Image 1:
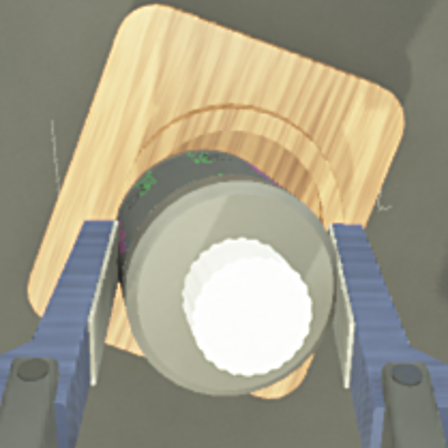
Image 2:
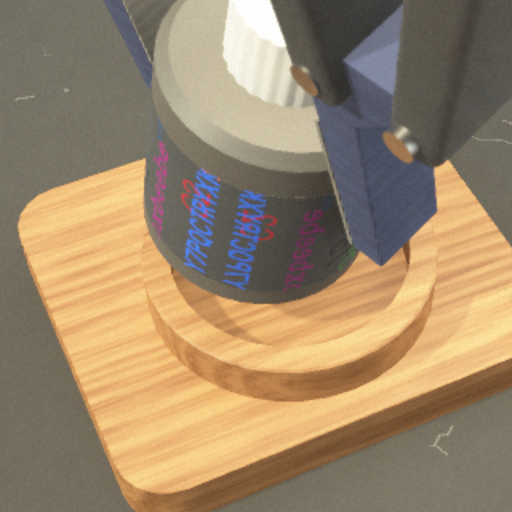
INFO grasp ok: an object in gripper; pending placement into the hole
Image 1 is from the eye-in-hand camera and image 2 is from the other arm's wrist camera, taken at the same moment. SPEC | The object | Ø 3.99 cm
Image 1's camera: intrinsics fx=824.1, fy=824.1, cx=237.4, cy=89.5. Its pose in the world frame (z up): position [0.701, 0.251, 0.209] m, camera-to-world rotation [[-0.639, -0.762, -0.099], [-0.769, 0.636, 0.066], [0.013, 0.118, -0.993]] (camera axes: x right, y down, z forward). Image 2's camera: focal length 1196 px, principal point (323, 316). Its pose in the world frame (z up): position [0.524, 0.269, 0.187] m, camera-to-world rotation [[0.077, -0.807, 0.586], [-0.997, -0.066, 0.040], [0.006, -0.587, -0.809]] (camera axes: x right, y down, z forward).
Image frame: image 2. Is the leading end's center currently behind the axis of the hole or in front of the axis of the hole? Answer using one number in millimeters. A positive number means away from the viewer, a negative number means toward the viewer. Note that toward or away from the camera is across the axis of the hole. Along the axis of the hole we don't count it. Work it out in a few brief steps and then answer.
Image 2: leading end at (255, 212), hole at (289, 247)
Image 1: leading end at (199, 234), hole at (230, 221)
Let g be the gap along the axis, d the offset away from image 2's camera, and s the offset to the right in image 2
s ≈ -5.9 mm
In image 2 it looks 6.3 mm out along the axis: 0.63 g + 0.77 d + 0.02 s = 6.3
In image 1 it looks 2.8 mm out along the axis: 0.27 g - 0.66 d - 0.7 s = 2.8
Solving: g = 5.1 mm, d = 4.1 mm
Answer: 4.1

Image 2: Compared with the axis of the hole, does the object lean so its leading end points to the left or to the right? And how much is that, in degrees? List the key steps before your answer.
Leading end at (255, 212)
30 mm back along its center line: (278, 105)
If it were straight, that would be at (247, 87)
The difference has a component of 30.2 px to the right
At about 6.36 px/mm, that's 30.2 / 6.36 = 4.7 mm
Its rear end leans asin(4.7 / 30) = 9° that way, so its leading end points to the left
Answer: Left, 9 degrees

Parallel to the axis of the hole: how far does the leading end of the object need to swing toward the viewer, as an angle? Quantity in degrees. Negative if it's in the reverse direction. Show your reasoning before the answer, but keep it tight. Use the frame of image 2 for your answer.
If it were straight, the object would be seen about 41° from end-on
It's seen about 35° from end-on
Its rear end leans 41 - 35 = 6° toward the viewer, so its leading end points away from the viewer
Answer: 6
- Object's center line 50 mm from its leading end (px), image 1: (247, 308)
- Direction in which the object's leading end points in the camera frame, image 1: [-0.21, -0.08, 0.98]
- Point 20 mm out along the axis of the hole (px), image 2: (288, 171)
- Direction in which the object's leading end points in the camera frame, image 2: [-0.17, 0.49, 0.86]
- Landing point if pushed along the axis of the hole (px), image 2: (256, 231)
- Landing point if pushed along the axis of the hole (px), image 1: (200, 228)

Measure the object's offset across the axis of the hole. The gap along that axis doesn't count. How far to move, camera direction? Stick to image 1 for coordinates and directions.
1.9 mm toward the camera.

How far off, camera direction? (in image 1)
1.9 mm too far from the camera.
